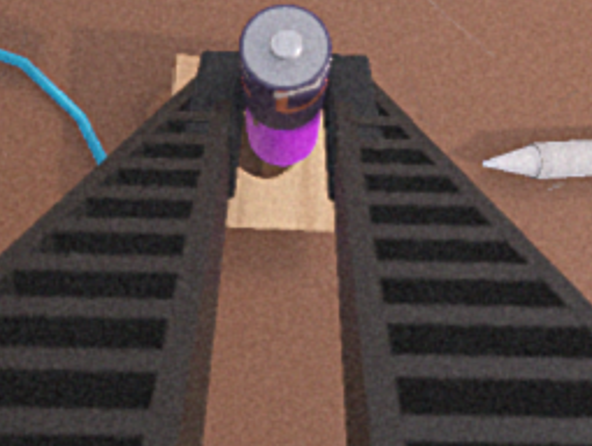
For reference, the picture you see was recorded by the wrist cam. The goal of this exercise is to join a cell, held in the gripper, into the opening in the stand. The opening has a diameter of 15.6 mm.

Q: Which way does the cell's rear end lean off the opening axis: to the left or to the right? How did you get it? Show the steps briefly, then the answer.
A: Tip at (283, 131)
50 mm back along its center line: (285, 46)
If it were straight, that would be at (362, 88)
The difference has a component of 73.7 px to the left
At about 6.27 px/mm, that's 73.7 / 6.27 = 11.8 mm
Its rear end leans asin(11.8 / 50) = 14° that way, so its tip points to the right
Answer: Left

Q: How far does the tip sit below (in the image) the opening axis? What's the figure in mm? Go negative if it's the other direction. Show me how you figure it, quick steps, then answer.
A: Tip at (283, 131), opening at (265, 142)
Gap along the axis ≈ 16.1 mm
Pushed straight in, it lands at (265, 141)
Its miss has a component of 1.2 px toward the top of the picture
Scale that way ≈ 4.52 px/mm
Offset = 1.2 / 4.52 = 0.3 mm
Answer: -0.3

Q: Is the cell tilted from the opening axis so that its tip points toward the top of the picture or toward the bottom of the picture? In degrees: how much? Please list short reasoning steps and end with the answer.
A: Tip at (283, 131)
50 mm back along its center line: (285, 46)
If it were straight, that would be at (362, 88)
The difference has a component of 40.2 px toward the top of the picture
At about 6.39 px/mm, that's 40.2 / 6.39 = 6.3 mm
Its rear end leans asin(6.3 / 50) = 7° that way, so its tip points toward the bottom of the picture
Answer: Down, 7°

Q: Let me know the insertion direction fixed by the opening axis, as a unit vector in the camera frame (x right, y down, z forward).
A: [-0.26, 0.21, 0.94]

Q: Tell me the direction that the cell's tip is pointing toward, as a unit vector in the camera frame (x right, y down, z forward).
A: [-0.03, 0.34, 0.94]

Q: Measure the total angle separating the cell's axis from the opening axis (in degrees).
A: 15°
